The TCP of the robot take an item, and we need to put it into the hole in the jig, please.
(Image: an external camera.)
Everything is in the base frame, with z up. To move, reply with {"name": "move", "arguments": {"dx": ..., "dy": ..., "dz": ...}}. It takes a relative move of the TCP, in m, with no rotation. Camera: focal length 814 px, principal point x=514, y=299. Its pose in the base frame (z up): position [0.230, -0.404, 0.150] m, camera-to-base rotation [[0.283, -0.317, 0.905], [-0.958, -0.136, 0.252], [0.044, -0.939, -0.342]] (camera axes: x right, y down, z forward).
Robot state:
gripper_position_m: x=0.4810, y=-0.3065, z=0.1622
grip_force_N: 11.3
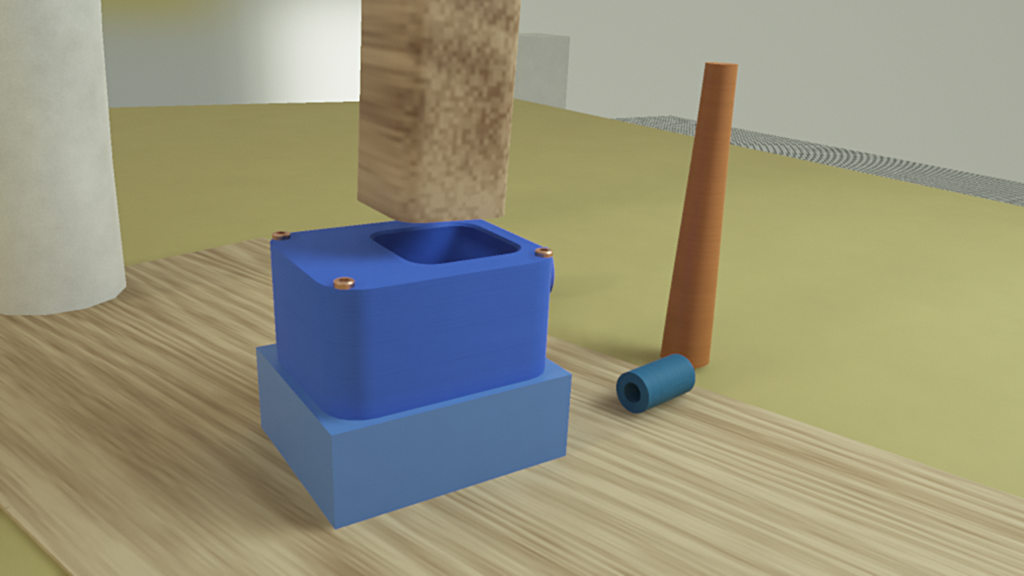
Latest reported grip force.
11.3 N
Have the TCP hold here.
{"name": "move", "arguments": {"dx": 0.0000, "dy": 0.0000, "dz": 0.0000}}
